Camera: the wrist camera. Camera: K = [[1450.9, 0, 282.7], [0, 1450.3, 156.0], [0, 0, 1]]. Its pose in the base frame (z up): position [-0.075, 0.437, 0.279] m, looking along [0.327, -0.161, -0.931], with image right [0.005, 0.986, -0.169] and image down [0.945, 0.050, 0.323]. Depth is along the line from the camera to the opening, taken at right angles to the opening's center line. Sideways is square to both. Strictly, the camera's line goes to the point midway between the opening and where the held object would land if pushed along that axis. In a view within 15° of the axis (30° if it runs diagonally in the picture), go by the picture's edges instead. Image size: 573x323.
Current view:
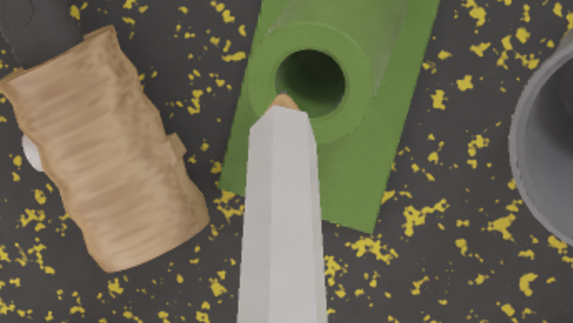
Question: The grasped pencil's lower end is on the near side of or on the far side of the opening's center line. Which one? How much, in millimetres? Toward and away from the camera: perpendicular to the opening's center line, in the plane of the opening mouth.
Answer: Far side, 2.8 mm
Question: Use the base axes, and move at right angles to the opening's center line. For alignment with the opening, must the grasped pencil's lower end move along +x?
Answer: No
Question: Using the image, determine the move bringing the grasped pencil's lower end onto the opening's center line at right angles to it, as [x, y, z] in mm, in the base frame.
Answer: [-1.1, 3.9, 0.0]
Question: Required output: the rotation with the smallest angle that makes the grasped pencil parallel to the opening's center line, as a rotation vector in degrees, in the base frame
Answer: [10, -1, 0]
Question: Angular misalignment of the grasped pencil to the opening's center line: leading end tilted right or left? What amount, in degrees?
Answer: Left, 9 deg
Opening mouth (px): (309, 85)
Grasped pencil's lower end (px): (283, 93)
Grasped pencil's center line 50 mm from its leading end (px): (283, 215)
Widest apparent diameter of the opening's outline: 72 px
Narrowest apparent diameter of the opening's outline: 68 px
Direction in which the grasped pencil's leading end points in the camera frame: [0.00, -0.35, 0.94]
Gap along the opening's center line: 1.4 mm
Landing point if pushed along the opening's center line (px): (284, 90)
